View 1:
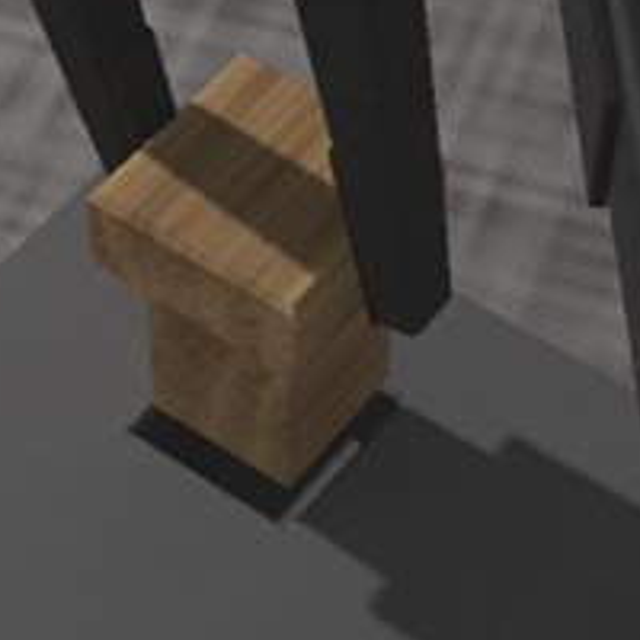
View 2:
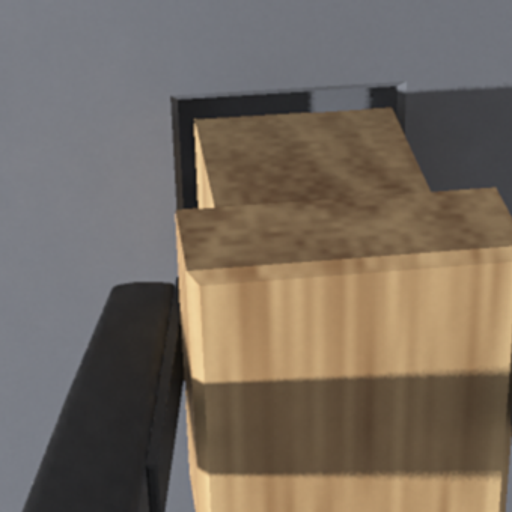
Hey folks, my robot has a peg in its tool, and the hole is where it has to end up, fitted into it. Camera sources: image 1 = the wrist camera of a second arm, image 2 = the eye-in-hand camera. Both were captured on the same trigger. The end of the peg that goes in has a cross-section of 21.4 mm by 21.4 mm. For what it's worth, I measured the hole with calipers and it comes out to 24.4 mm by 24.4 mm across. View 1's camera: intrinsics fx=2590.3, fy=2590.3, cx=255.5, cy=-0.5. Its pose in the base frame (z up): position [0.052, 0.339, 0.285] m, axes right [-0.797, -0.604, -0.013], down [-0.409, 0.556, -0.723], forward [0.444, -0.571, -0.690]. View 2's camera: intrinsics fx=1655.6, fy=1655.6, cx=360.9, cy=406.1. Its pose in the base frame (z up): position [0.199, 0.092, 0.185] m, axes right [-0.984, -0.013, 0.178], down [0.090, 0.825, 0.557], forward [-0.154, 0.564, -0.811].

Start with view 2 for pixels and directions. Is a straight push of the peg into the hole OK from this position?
Yes. It's lined up and straight, so guide it straight in.

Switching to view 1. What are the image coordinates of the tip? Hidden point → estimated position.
[271, 396]

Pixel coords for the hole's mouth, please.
[267, 414]

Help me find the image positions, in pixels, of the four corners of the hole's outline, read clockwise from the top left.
[249, 310], [400, 398], [287, 526], [133, 430]

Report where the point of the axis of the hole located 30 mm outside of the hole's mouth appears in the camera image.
[264, 260]

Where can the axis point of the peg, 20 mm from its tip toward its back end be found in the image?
[269, 294]

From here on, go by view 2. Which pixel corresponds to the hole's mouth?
[290, 195]

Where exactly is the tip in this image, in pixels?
[293, 197]

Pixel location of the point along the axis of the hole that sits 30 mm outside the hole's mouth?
[334, 333]

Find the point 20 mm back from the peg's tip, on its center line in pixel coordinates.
[321, 287]

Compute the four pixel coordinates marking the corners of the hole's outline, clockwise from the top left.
[177, 102], [399, 88], [393, 280], [188, 296]

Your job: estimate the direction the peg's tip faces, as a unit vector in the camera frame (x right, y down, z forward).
[-0.18, -0.56, 0.81]

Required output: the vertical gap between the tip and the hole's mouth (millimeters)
3

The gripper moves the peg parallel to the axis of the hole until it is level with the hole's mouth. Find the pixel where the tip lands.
[290, 187]

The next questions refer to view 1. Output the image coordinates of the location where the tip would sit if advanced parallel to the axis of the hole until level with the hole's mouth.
[271, 408]
